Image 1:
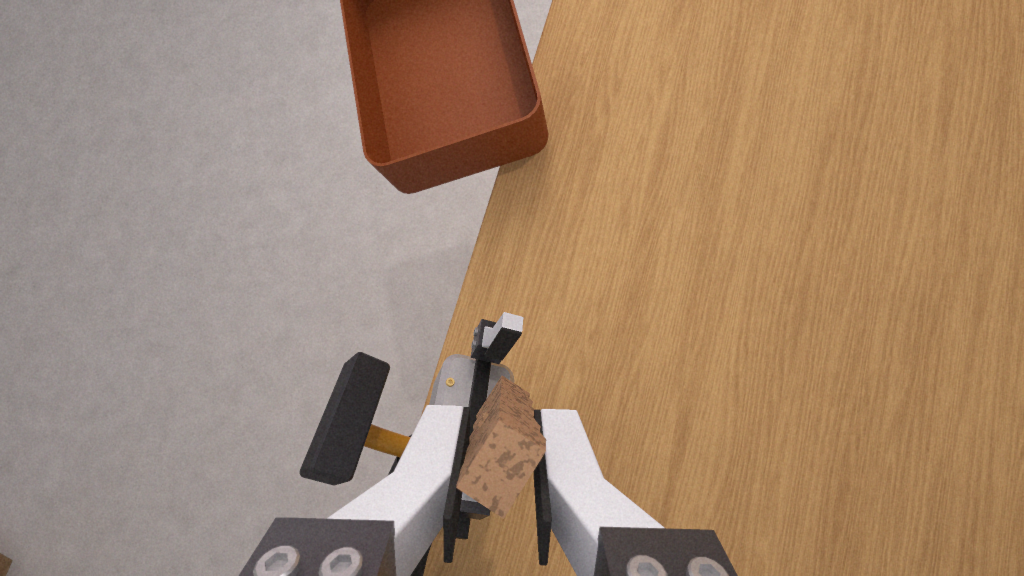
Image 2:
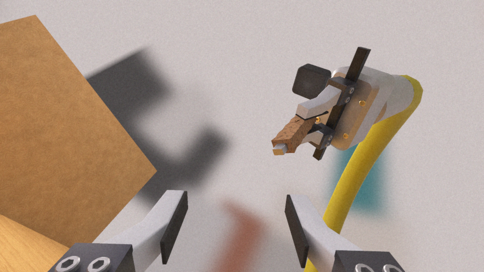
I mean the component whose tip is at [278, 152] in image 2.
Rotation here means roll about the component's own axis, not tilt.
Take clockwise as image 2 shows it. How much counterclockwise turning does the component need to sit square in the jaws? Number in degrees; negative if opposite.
-30.7

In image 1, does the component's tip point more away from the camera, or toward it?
away

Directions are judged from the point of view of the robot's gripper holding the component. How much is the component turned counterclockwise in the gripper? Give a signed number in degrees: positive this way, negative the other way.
-30.7
